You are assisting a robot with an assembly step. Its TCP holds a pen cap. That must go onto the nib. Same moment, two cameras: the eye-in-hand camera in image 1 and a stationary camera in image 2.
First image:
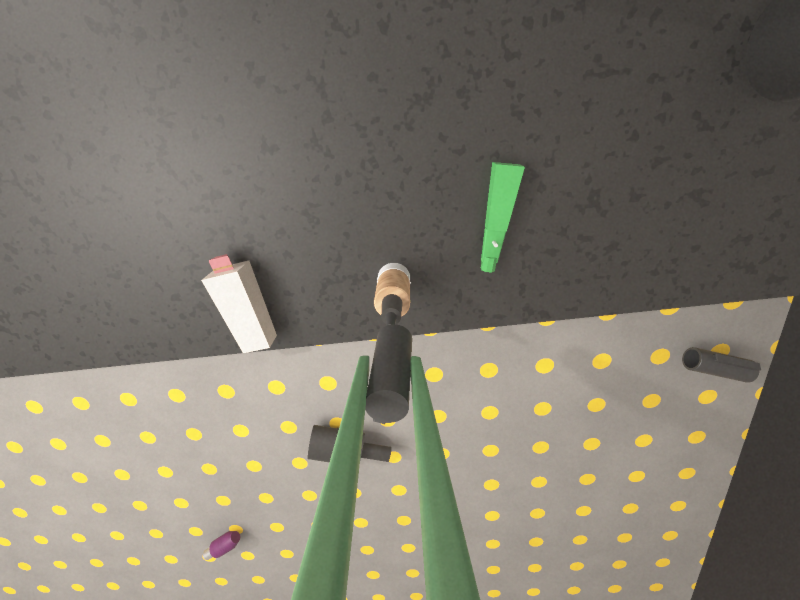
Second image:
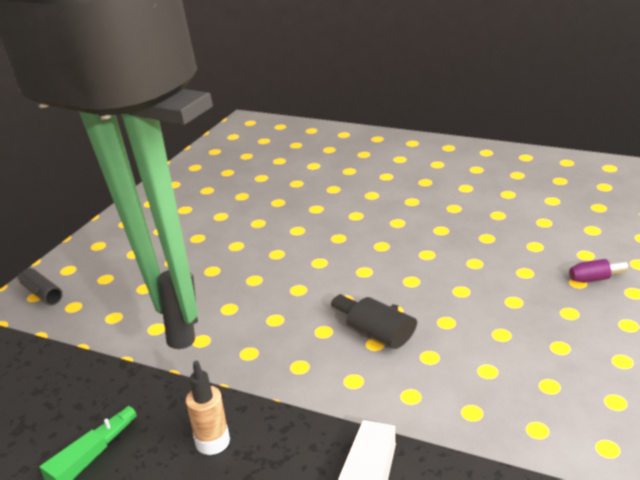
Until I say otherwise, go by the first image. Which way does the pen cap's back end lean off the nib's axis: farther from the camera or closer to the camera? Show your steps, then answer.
Leading end at (394, 338)
30 mm back along its center line: (388, 391)
If it were straight, that would be at (392, 386)
The difference has a component of 5.2 px farther from the camera
At about 2.42 px/mm, that's 5.2 / 2.42 = 2.1 mm
Its back end leans asin(2.1 / 30) = 4° that way, so its leading end points closer to the camera
Answer: Farther
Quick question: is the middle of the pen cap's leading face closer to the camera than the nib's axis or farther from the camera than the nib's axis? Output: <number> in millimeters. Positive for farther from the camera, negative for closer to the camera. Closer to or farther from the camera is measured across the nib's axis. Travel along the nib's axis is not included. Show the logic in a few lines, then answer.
The first image: leading end at (394, 338), nib at (390, 327)
The second image: leading end at (180, 340), nib at (195, 362)
Let g be the gap along the axis, d the offset away from the first image's camera, and s the offset to the right in the first image
s ≈ 2.2 mm
In the first image it looks 4.4 mm out along the axis: 0.5 g + 0.87 d - 0.01 s = 4.4
In the second image it looks 12.1 mm out along the axis: 0.76 g + 0.41 d + 0.5 s = 12.1
Solving: g = 17.0 mm, d = -4.7 mm
Answer: -4.7
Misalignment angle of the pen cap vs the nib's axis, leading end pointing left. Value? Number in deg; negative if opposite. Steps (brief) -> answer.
Leading end at (394, 338)
30 mm back along its center line: (388, 391)
If it were straight, that would be at (392, 386)
The difference has a component of 3.5 px left
At about 3.02 px/mm, that's 3.5 / 3.02 = 1.2 mm
Its back end leans asin(1.2 / 30) = 2° that way, so its leading end points right
Answer: -2
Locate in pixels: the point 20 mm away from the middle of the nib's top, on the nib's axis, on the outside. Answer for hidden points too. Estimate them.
(388, 352)
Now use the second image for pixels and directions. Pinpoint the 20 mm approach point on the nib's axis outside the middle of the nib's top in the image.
(189, 331)
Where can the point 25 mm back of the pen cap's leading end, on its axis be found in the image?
(176, 298)
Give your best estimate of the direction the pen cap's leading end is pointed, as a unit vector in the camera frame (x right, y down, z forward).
[0.00, 0.86, 0.51]
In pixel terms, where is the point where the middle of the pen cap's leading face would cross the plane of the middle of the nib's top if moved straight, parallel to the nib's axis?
(186, 366)
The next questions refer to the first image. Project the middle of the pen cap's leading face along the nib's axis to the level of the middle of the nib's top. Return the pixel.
(395, 318)
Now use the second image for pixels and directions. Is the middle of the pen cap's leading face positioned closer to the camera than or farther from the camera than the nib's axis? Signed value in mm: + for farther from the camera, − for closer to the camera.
-1.2
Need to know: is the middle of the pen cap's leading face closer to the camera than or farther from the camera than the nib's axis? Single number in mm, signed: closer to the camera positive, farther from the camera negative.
1.2
